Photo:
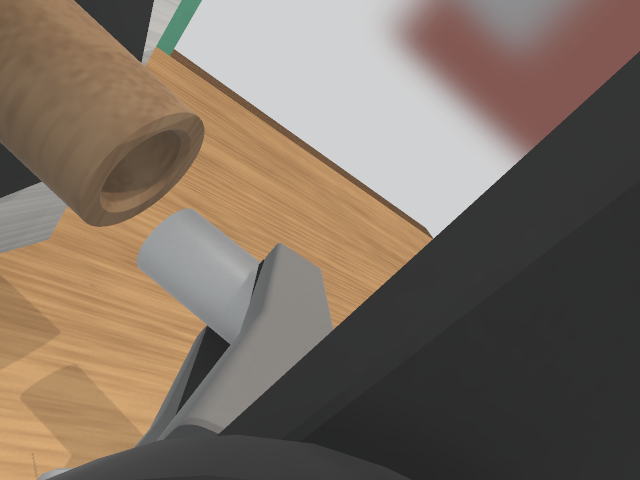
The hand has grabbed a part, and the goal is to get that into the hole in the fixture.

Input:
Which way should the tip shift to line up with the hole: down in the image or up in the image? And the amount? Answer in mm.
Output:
Up, 7.1 mm
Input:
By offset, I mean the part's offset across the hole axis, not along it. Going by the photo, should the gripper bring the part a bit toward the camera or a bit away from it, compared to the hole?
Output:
A bit toward the camera, 8.3 mm.
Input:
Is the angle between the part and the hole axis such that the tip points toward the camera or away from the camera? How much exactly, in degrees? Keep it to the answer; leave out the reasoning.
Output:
Away, 7.2°
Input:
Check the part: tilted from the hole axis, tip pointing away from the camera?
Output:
Yes
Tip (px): (168, 239)
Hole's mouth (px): (148, 172)
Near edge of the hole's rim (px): (133, 154)
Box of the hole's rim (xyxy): [106, 135, 185, 207]
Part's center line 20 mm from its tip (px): (239, 297)
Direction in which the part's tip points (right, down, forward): [-0.79, -0.60, 0.11]
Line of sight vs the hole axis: 66.1°
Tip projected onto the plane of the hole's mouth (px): (134, 207)
